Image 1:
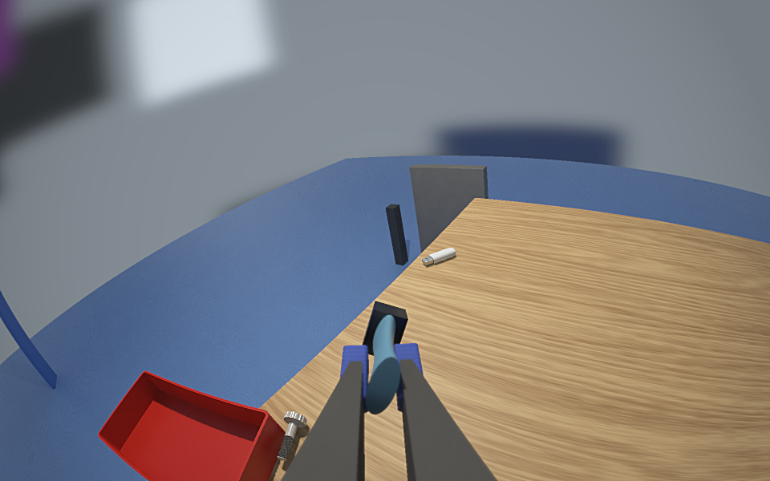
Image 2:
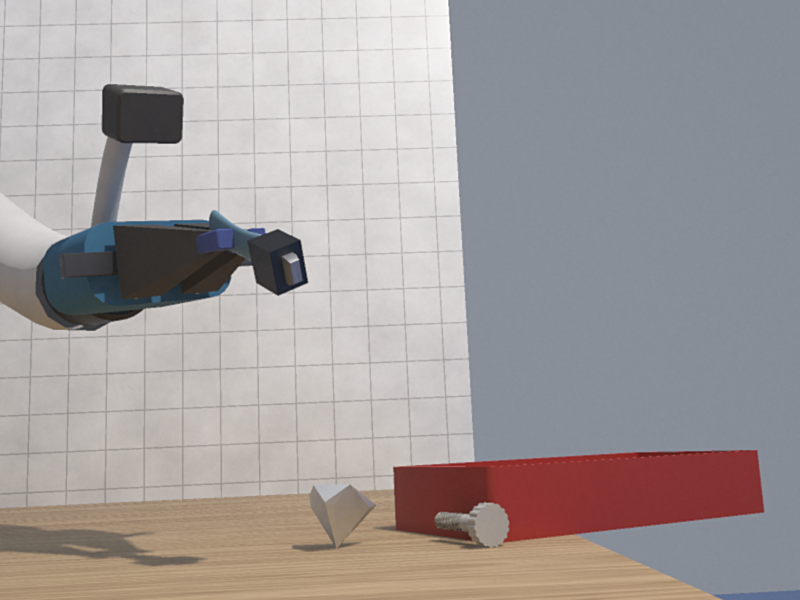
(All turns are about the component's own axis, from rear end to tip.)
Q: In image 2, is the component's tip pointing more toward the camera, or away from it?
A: toward
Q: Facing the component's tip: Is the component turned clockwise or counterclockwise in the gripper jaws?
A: counterclockwise
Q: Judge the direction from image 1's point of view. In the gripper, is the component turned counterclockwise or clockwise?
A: clockwise
